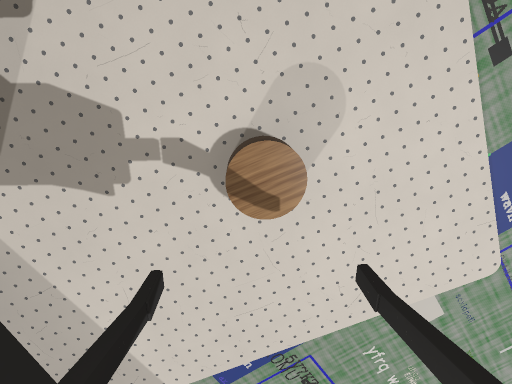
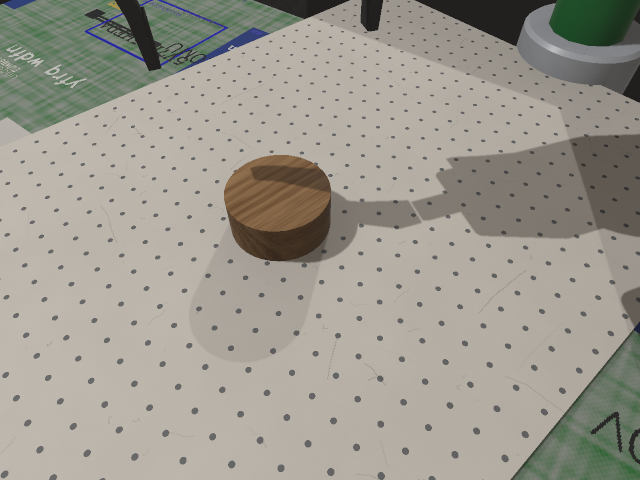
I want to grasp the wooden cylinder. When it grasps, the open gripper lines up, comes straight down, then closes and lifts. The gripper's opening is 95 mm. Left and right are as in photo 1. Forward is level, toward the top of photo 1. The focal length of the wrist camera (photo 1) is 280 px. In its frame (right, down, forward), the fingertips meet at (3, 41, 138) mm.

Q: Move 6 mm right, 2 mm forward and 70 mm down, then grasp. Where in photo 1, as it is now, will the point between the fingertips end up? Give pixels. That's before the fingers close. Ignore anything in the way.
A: (262, 214)

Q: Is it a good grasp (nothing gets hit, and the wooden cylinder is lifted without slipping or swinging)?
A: No.

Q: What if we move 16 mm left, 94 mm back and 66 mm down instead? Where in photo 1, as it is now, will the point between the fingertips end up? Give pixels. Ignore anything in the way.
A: (235, 325)

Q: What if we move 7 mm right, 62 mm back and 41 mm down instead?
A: (266, 315)
